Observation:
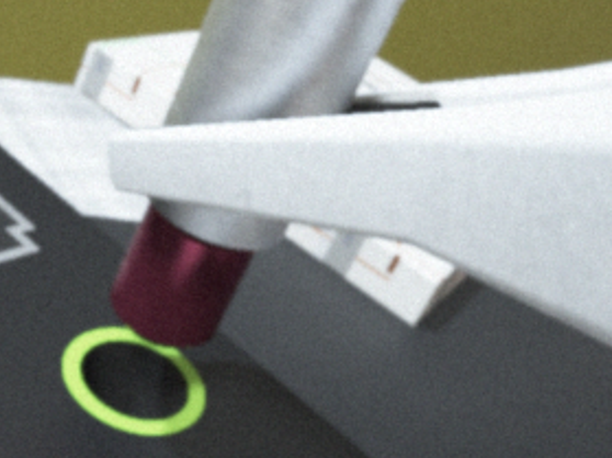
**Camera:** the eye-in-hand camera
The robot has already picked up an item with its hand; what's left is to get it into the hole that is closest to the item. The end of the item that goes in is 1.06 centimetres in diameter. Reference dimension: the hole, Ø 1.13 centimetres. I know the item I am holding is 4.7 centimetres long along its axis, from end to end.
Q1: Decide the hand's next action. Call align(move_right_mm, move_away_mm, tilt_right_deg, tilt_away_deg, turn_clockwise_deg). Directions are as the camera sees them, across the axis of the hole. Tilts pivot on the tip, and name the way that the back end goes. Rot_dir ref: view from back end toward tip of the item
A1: align(0.3, 0.1, 0, 0, 0)
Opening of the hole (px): (135, 378)
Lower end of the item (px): (158, 321)
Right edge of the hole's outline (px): (188, 401)
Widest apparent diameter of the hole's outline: 116 px
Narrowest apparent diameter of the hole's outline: 75 px
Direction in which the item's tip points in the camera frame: [-0.42, 0.83, 0.38]
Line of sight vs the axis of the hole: 51 deg
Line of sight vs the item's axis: 55 deg
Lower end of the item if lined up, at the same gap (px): (161, 322)
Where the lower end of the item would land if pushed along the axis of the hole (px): (132, 378)
